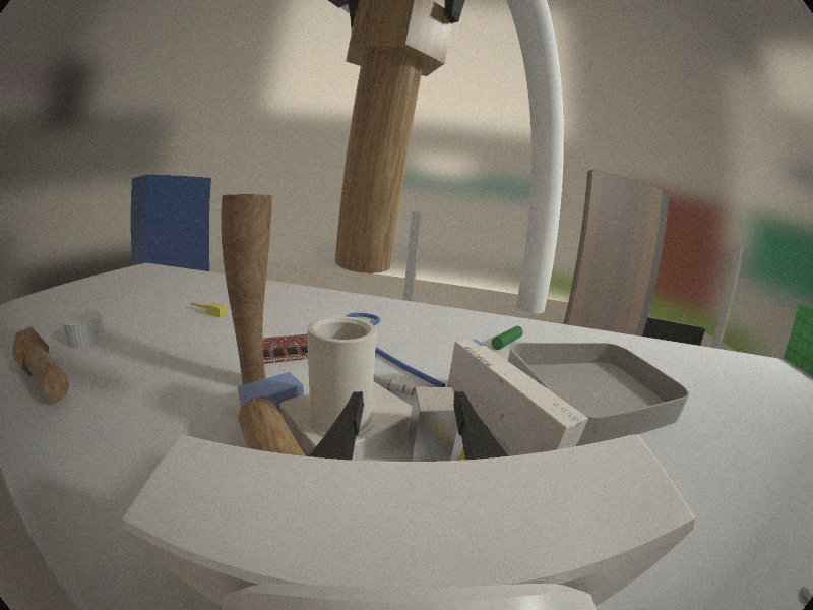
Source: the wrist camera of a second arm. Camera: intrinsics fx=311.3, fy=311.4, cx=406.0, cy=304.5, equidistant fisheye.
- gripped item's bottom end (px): (362, 263)
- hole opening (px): (341, 327)
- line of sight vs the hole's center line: 69°
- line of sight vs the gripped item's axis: 72°
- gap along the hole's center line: 0.0375 m
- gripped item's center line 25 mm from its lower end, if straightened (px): (366, 210)
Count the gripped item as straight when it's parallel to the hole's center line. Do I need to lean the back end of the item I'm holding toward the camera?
No.
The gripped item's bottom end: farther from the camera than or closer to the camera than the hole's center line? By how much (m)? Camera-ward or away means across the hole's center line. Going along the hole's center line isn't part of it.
0.0123 m closer
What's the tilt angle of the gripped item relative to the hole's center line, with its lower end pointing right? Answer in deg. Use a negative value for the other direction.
-2
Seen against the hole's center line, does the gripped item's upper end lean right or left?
right
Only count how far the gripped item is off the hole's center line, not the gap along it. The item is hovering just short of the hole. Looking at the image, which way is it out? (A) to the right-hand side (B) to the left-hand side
A
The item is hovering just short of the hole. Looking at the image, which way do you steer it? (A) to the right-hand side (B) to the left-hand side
B
